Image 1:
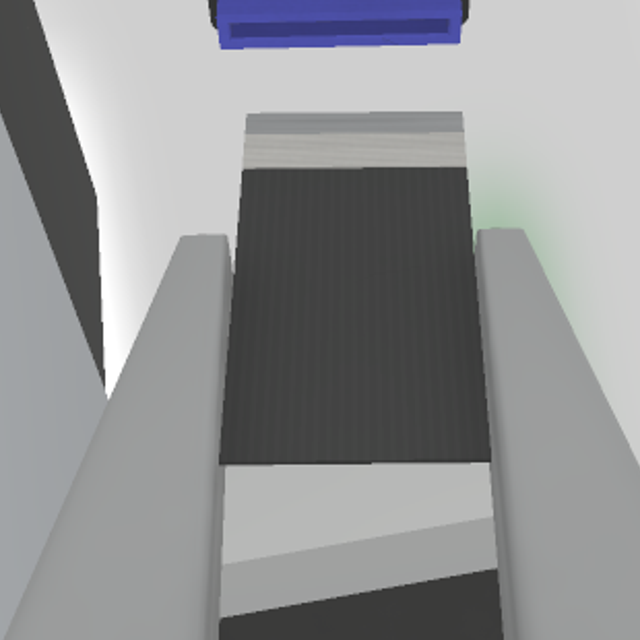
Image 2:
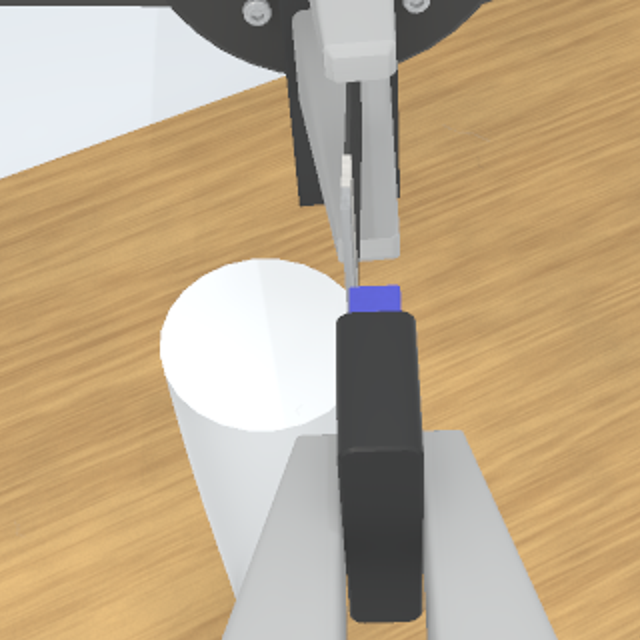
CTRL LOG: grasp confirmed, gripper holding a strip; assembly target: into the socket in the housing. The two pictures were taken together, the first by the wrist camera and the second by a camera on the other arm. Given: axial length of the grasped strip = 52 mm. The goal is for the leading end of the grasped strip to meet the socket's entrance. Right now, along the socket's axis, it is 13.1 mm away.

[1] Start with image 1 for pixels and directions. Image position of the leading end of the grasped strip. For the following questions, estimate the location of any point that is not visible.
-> (354, 115)
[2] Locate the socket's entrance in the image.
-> (339, 29)
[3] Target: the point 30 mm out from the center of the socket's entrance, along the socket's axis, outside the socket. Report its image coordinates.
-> (342, 195)
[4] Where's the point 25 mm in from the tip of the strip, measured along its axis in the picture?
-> (354, 260)
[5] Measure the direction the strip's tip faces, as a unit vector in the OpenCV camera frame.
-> [-0.01, -0.75, 0.66]
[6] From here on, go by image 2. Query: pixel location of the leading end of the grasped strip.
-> (350, 292)
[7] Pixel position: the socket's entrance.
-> (377, 379)
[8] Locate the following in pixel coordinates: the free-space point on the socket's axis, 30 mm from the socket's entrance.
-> (371, 211)
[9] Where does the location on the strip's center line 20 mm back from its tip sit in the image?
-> (353, 188)
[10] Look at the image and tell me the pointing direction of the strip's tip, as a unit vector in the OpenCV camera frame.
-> [0.00, 0.80, -0.60]
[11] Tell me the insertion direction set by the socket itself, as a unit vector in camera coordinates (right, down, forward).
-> [0.03, 0.81, -0.59]
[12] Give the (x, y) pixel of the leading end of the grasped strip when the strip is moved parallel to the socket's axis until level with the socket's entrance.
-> (351, 371)
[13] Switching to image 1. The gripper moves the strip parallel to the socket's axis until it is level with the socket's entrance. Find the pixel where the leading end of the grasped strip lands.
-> (352, 47)
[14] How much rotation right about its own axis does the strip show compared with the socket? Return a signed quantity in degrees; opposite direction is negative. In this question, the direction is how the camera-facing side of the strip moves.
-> 0
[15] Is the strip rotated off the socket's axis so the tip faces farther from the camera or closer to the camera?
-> Farther
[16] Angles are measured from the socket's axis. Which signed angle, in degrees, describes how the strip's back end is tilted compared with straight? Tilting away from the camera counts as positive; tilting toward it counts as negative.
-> -2°
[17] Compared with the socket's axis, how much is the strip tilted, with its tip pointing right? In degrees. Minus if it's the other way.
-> +1
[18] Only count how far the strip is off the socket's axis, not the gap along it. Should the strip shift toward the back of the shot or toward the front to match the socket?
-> Toward the front
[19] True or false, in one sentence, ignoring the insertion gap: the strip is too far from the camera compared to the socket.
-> True, it is too far from the camera.
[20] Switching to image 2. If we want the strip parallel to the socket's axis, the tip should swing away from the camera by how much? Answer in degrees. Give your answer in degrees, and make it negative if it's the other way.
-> +1
